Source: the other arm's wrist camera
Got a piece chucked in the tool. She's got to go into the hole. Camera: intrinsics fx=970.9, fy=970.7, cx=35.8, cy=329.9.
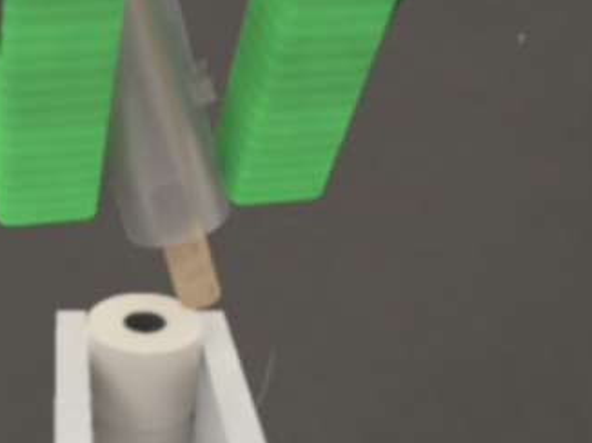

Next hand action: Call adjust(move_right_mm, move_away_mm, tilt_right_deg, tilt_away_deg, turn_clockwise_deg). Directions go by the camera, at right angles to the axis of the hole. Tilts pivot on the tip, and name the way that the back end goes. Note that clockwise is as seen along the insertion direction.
adjust(-5.4, 3.6, 18, 1, 0)
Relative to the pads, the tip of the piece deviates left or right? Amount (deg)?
Right, 17°
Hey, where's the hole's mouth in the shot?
(144, 322)
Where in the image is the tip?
(199, 298)
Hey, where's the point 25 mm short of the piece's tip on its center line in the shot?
(131, 54)
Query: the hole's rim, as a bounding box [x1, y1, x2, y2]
[122, 311, 166, 333]
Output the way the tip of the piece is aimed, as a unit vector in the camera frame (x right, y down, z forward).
[0.32, 0.83, 0.47]
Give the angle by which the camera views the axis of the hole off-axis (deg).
59°
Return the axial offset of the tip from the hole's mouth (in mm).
5 mm
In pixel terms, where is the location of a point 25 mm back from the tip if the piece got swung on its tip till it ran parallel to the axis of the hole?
(221, 42)
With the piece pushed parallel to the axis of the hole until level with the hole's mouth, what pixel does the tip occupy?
(195, 344)
